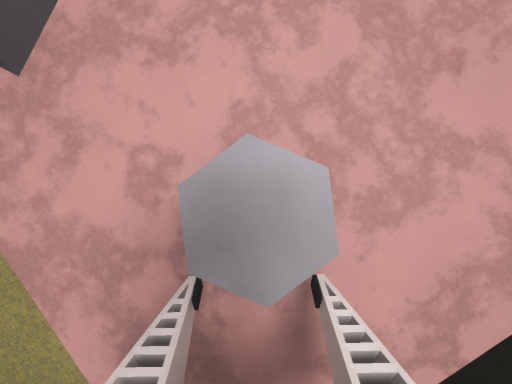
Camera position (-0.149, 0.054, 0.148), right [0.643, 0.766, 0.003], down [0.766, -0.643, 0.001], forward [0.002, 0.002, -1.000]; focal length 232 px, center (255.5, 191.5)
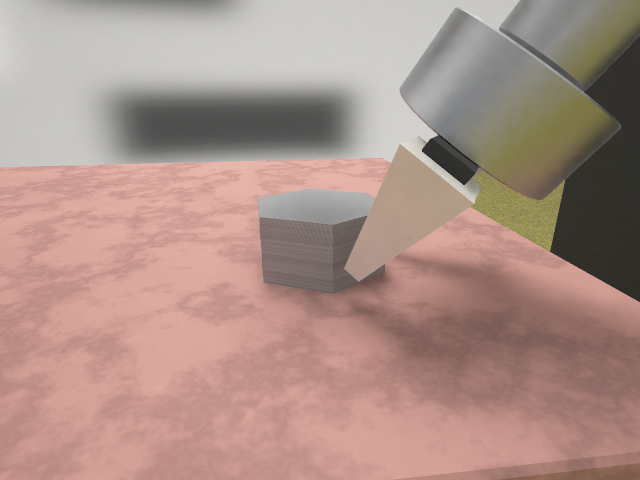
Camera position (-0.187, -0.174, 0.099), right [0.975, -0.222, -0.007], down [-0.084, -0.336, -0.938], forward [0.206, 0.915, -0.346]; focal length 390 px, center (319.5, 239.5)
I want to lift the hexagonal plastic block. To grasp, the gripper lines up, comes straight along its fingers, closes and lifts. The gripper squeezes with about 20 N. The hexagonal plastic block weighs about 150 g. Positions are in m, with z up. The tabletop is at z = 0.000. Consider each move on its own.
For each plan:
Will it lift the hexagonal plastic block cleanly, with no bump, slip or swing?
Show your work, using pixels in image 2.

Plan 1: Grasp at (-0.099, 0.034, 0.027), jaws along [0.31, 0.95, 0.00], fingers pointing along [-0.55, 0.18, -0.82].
Open fingertips: (391, 240) and (383, 208)
Their height above the table: 0.027 m
Way in: clear.
The fingers overlap it by 0.005 m from their tips.
They only catch its edge, so the first finger pushes it aside.
Answer: No

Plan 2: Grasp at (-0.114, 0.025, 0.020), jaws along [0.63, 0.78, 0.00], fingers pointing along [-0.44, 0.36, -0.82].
Open fingertips: (347, 260) and (384, 226)
Their height above the table: 0.020 m
Way in: clear.
The fingers overlap it by 0.020 m from their tips.
They meet a corner or a slope.
That's too steep for friction to hold.
Answer: No
